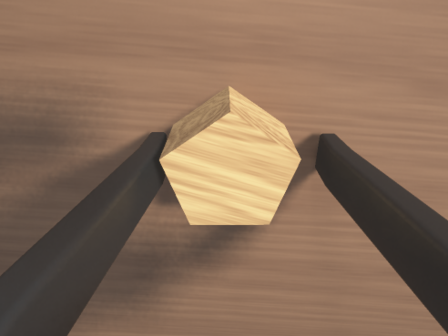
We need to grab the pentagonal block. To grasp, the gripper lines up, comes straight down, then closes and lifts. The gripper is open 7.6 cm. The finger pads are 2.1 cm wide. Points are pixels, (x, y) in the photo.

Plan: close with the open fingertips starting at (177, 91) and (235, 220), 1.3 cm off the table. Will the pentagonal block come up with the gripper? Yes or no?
Yes
